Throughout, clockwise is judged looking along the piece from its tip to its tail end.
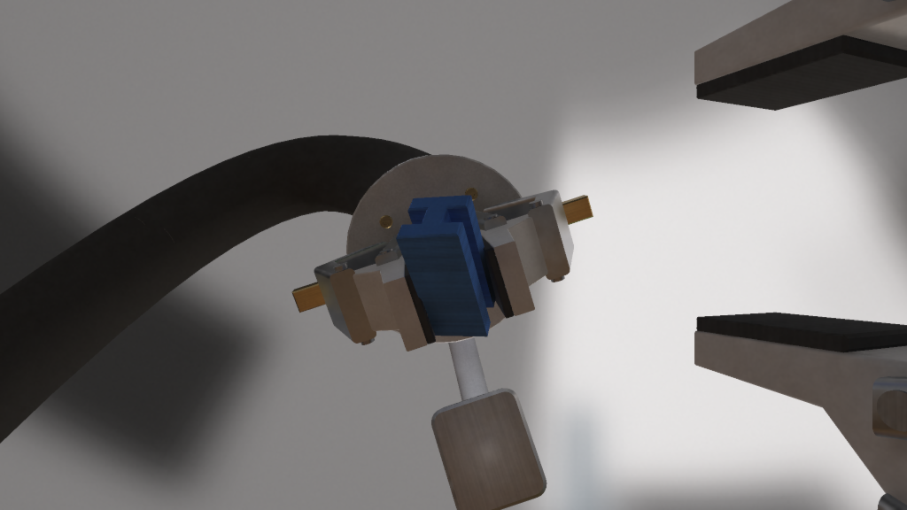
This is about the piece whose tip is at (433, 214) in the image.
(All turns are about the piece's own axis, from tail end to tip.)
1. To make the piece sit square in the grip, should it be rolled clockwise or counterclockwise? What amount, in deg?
Counterclockwise, 25°
